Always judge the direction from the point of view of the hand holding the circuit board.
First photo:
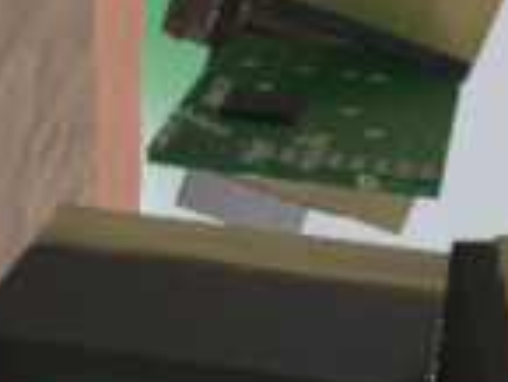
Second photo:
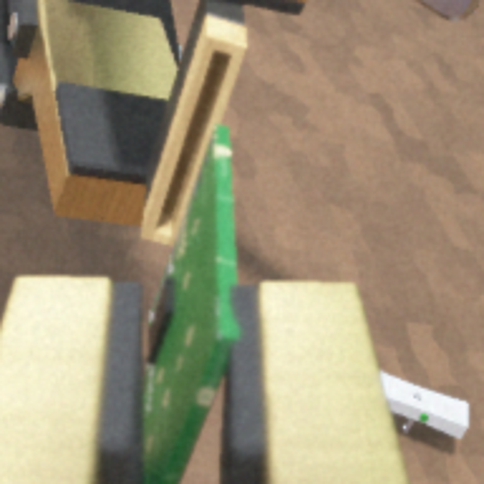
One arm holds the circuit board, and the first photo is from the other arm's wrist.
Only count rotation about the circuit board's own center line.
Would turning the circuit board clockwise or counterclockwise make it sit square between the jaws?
Counterclockwise
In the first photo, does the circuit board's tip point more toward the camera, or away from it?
Toward
